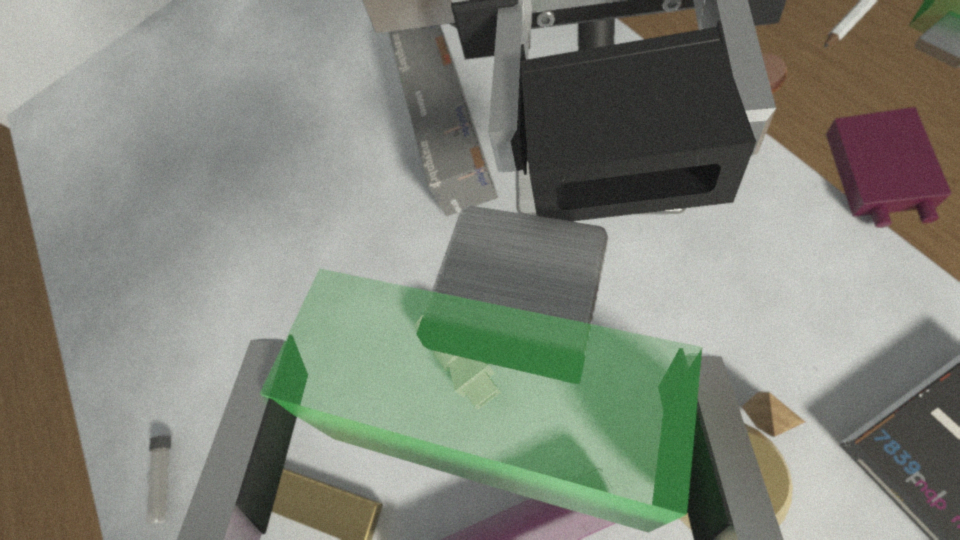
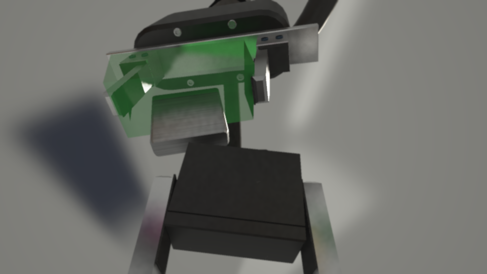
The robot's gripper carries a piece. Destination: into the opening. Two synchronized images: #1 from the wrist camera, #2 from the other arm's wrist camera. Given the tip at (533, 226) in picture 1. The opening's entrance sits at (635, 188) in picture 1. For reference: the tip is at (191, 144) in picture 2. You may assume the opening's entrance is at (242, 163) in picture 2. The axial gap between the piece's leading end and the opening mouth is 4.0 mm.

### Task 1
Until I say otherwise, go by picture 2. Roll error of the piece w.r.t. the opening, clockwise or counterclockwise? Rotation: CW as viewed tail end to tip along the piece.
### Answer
Clockwise
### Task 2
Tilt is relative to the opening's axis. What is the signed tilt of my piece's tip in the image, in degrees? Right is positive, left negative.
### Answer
16°
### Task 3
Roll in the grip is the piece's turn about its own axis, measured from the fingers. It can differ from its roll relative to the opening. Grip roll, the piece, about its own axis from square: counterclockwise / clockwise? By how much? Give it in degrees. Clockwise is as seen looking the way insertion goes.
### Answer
9 degrees counterclockwise
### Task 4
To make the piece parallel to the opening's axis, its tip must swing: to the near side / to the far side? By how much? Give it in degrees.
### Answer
4 degrees to the far side
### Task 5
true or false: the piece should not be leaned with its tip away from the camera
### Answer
false
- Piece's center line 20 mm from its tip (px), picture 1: (507, 320)
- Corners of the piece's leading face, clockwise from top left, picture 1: (464, 204), (606, 226), (603, 249), (470, 226)
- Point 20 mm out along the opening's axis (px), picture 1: (654, 285)
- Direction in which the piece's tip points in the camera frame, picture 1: [0.28, -0.85, 0.45]
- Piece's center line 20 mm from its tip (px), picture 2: (187, 109)
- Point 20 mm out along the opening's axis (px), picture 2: (247, 124)
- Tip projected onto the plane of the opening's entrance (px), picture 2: (188, 153)
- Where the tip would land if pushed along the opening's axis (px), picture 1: (532, 209)
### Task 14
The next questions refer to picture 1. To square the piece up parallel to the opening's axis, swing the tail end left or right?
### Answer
Right
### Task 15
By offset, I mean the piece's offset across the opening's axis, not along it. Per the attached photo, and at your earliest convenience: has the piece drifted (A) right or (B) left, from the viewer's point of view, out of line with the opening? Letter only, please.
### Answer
B
